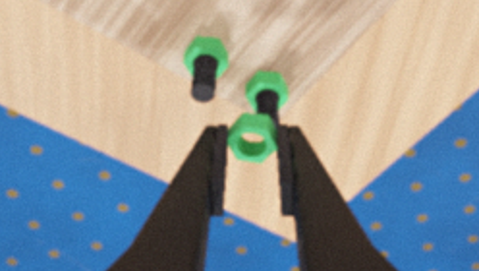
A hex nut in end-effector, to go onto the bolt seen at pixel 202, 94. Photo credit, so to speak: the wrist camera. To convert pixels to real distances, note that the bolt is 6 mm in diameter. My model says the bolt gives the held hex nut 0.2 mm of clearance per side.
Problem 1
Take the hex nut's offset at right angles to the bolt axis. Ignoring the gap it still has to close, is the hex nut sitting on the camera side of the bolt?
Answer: No
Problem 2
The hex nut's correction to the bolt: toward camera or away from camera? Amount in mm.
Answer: Toward camera, 1 mm.
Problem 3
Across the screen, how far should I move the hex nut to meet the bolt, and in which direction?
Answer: 12 mm to the left
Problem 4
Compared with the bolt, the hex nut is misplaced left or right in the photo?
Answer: Right
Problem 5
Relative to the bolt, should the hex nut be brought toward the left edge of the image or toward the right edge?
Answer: It should be brought toward the left edge.
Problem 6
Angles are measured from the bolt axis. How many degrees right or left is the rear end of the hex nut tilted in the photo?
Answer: 6° left.
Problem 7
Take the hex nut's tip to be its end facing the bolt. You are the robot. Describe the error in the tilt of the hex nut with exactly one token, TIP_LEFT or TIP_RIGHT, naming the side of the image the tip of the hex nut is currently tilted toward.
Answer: TIP_RIGHT
